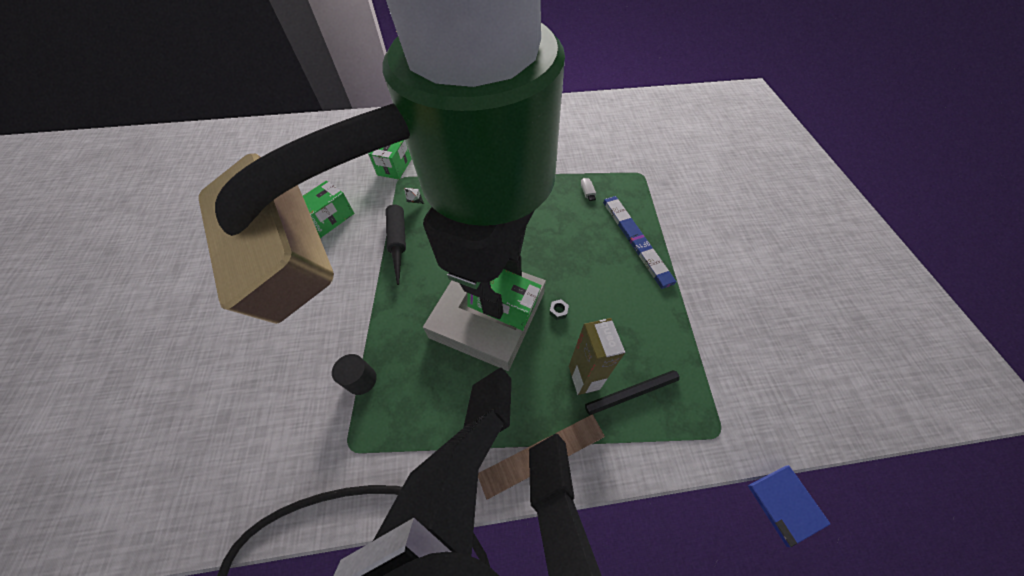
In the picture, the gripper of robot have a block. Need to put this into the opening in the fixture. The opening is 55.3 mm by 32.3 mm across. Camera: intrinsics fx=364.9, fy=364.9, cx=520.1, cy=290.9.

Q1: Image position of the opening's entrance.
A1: [494, 303]
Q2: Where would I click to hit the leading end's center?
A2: [501, 305]
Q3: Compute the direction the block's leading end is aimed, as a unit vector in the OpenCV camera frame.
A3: [-0.13, 0.53, 0.84]
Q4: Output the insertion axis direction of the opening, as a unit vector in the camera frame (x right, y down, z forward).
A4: [-0.01, 0.51, 0.86]
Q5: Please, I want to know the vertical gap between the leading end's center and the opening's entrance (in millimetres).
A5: 4
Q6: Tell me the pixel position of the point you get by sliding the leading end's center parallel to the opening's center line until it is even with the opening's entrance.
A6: [502, 307]
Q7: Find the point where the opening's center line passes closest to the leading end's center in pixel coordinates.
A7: [494, 301]
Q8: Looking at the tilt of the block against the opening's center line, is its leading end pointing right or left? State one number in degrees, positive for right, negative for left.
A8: -7
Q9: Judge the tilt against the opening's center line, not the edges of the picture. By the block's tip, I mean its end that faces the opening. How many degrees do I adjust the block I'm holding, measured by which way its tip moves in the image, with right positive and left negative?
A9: 7°
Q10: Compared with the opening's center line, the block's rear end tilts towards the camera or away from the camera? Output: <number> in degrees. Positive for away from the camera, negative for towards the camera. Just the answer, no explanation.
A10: 0
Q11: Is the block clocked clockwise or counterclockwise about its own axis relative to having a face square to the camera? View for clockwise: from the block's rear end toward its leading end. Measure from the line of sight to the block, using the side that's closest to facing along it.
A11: Clockwise
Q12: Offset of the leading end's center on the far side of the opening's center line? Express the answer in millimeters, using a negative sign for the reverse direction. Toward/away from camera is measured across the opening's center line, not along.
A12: -5
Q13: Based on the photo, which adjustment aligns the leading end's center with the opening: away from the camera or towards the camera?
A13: Away
